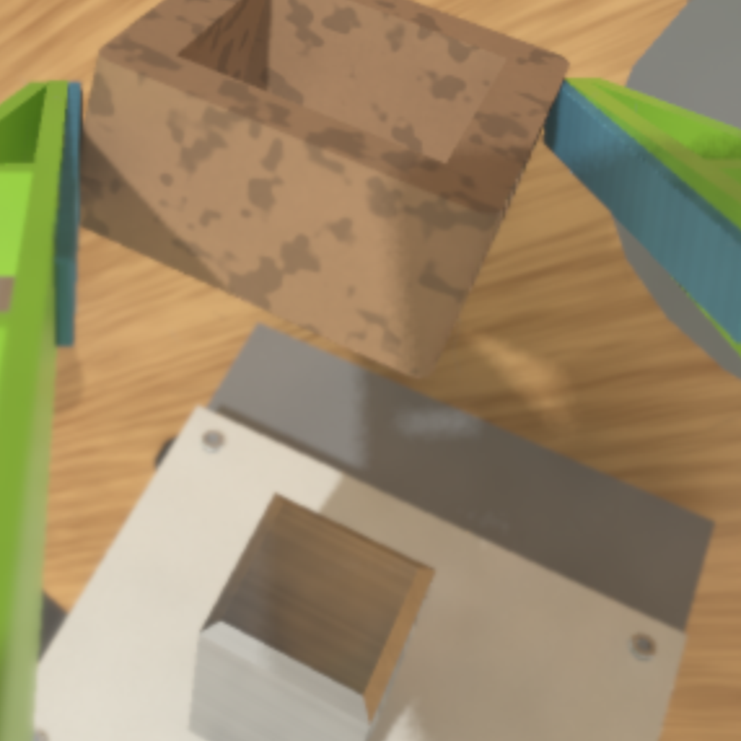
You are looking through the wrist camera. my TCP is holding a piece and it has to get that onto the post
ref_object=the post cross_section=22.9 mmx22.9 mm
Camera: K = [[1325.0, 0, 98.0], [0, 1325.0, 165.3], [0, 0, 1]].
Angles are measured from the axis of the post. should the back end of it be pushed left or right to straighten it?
left

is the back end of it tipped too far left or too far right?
right

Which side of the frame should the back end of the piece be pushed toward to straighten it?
Left

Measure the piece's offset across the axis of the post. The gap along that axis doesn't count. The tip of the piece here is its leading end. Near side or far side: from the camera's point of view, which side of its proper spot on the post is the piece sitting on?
Far side

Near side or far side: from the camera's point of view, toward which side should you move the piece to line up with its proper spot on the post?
Near side

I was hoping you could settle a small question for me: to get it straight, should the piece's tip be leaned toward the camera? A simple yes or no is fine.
No

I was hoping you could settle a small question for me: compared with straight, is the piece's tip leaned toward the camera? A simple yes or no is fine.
Yes

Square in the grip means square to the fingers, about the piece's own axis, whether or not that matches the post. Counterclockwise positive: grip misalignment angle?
-27°

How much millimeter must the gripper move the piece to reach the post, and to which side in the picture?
10 mm to the right

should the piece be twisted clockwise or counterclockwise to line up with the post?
clockwise

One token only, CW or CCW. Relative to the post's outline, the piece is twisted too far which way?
CCW

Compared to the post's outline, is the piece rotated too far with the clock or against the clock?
against
